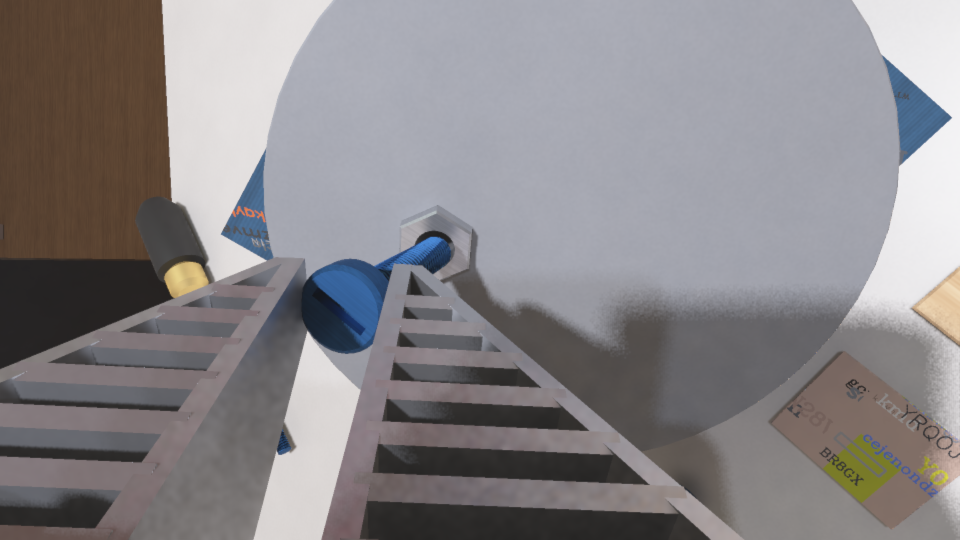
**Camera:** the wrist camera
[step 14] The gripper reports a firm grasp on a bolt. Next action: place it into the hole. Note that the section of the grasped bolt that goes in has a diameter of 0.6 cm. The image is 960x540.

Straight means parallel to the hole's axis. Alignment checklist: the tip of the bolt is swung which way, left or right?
right

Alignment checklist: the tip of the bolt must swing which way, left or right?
left

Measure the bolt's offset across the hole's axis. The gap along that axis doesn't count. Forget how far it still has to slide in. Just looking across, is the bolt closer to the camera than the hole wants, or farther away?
closer

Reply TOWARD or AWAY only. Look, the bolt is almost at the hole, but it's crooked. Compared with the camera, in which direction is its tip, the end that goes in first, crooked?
AWAY
